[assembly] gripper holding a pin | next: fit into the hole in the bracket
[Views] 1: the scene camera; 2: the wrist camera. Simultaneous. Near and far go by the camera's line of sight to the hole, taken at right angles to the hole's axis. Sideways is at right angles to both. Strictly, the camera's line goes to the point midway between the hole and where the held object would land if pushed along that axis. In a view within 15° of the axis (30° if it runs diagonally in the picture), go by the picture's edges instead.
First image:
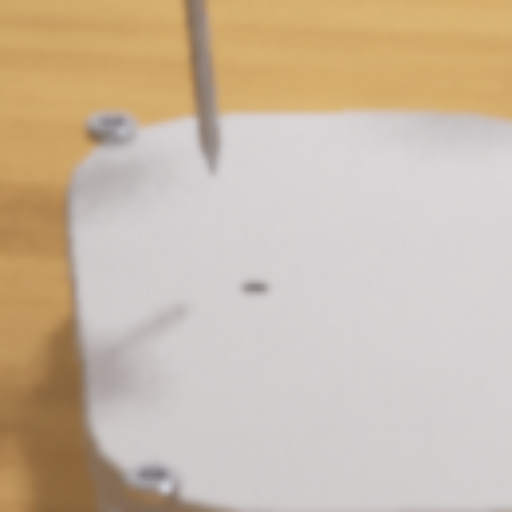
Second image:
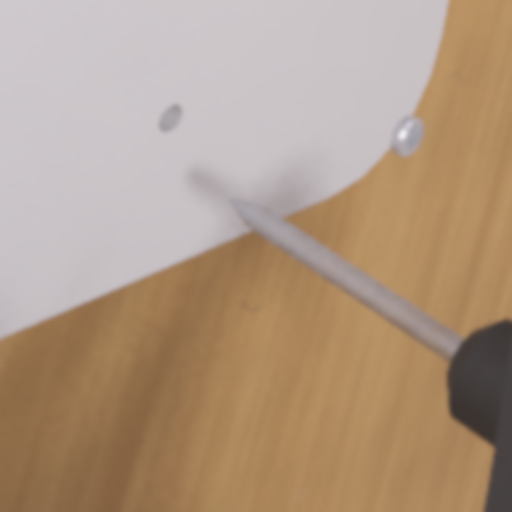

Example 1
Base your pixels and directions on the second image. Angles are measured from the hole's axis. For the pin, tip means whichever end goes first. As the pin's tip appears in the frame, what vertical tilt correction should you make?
Tip tilted down
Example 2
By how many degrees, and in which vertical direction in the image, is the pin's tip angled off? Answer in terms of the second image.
6.6° up
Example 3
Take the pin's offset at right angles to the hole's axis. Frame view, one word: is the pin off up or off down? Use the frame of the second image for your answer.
down
